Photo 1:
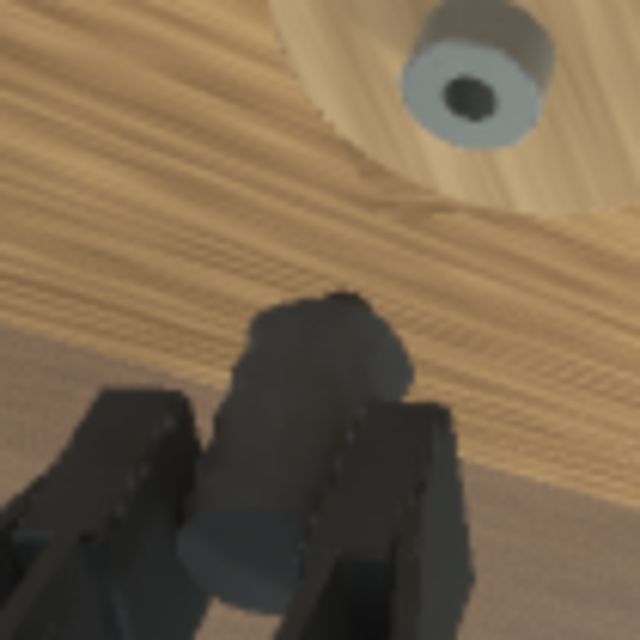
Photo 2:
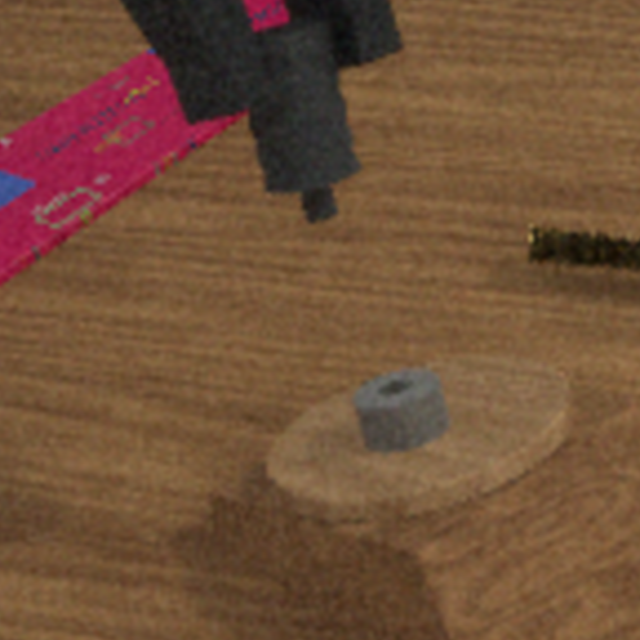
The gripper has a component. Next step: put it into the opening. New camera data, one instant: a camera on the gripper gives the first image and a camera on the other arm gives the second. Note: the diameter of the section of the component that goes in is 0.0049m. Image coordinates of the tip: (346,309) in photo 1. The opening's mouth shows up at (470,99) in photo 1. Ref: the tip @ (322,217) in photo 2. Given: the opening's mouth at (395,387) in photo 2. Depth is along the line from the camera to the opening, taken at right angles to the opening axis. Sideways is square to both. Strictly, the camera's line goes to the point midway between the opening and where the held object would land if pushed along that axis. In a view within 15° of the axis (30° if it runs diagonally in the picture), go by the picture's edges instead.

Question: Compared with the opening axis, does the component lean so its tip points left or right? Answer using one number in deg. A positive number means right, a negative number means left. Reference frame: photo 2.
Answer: -2
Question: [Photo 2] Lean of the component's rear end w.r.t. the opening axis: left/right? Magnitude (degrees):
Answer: Right, 2°
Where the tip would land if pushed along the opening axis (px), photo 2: (373,397)
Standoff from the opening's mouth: 29.5 mm
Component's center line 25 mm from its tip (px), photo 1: (271,538)
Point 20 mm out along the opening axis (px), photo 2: (361,267)
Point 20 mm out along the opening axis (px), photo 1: (419,236)
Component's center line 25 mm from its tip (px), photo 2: (281,47)
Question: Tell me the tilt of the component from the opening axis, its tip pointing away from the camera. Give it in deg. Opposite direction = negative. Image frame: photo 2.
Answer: -1
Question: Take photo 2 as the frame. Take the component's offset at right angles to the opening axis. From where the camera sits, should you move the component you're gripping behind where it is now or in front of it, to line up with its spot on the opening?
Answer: Behind
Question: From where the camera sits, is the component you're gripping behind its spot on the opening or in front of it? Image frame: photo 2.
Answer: In front
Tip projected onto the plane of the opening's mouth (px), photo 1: (430,98)
